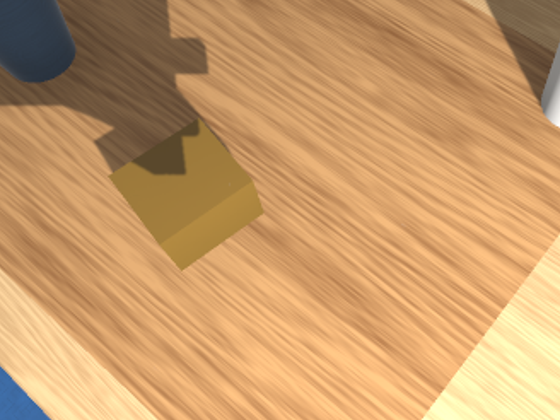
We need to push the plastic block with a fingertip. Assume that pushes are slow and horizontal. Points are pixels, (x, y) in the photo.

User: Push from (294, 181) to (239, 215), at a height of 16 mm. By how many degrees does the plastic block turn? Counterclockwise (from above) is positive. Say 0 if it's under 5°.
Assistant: -35
